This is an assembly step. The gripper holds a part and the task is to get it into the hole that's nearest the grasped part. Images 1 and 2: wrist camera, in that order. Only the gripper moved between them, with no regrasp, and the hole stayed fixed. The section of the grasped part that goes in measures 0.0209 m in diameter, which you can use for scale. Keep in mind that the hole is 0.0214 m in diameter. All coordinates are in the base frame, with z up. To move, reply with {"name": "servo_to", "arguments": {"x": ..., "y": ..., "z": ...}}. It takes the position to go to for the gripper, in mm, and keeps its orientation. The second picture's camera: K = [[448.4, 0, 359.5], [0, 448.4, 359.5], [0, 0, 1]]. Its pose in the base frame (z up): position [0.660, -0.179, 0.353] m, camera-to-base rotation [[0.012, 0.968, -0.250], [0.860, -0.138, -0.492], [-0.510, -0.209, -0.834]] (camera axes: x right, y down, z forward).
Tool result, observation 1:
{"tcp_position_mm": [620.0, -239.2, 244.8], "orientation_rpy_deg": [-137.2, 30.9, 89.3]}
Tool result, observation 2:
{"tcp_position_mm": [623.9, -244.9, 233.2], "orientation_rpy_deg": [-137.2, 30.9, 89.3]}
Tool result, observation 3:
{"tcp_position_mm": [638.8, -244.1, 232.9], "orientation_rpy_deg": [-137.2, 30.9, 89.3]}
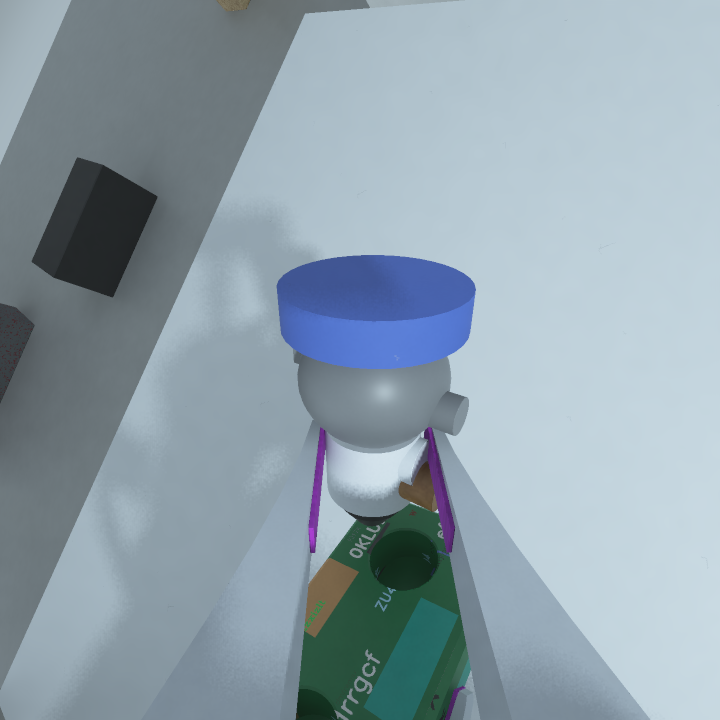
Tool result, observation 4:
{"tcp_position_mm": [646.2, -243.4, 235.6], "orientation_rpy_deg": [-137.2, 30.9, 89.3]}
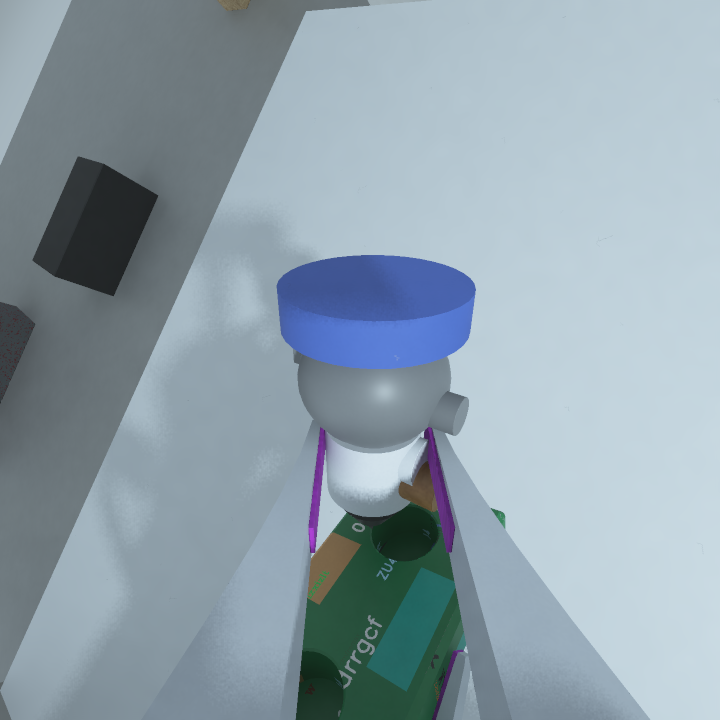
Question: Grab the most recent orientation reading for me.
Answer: [-137.2, 30.9, 89.3]
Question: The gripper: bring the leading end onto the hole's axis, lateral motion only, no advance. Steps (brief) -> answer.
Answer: Now at [646.2, -243.4, 235.6]
Move by [1.7, 10.4, -1.5]
x: 646.2 + 1.7 = 647.9
y: -243.4 + 10.4 = -233.0
z: 235.6 - 1.5 = 234.1
Answer: {"name": "servo_to", "arguments": {"x": 647.9, "y": -233.0, "z": 234.1}}
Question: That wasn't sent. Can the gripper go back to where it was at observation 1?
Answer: {"name": "servo_to", "arguments": {"x": 620.0, "y": -239.2, "z": 244.8}}
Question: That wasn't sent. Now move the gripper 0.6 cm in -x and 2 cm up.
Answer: {"name": "servo_to", "arguments": {"x": 640.2, "y": -243.4, "z": 255.6}}
